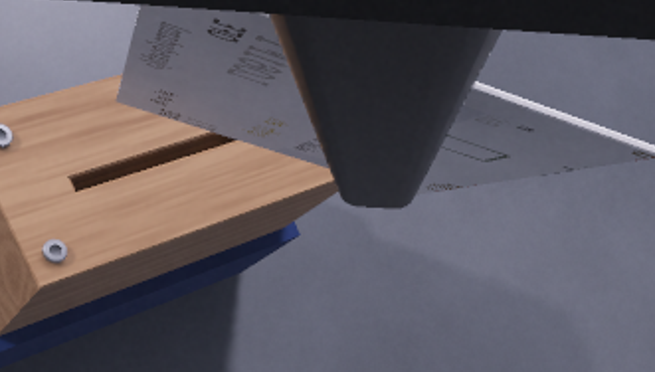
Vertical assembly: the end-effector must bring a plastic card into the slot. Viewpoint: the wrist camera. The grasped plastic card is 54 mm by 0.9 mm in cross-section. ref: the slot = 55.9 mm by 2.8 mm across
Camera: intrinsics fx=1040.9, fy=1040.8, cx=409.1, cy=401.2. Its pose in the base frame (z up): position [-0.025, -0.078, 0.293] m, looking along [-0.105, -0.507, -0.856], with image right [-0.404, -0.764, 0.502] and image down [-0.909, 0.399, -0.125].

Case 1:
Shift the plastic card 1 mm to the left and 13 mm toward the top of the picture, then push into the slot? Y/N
No. Swing the plastic card's tail end 11.5° to the right and 16.0° toward the top of the picture, pivoting on its tip. Roll it 36.6° anticlockwise, as seen from its tail end. Then make that move, and guide it straight in.

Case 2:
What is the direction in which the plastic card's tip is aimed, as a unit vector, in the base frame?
[0.15, -0.30, -0.94]

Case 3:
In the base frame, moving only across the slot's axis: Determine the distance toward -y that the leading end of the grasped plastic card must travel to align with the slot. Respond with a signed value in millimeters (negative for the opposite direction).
5

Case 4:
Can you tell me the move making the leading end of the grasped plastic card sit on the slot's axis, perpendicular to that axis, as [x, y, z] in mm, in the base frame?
[12.1, -4.9, 0.0]
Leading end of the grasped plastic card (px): (272, 148)
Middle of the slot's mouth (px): (199, 144)
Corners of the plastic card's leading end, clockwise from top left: (125, 99), (407, 188), (406, 193), (123, 104)
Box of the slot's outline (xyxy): [70, 103, 312, 191]
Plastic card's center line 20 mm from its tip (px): (294, 136)
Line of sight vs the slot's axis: 28.1°
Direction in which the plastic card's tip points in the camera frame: [-0.30, -0.14, 0.94]
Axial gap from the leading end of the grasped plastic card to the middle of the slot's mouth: 36 mm
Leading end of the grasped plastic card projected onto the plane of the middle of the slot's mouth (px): (203, 206)
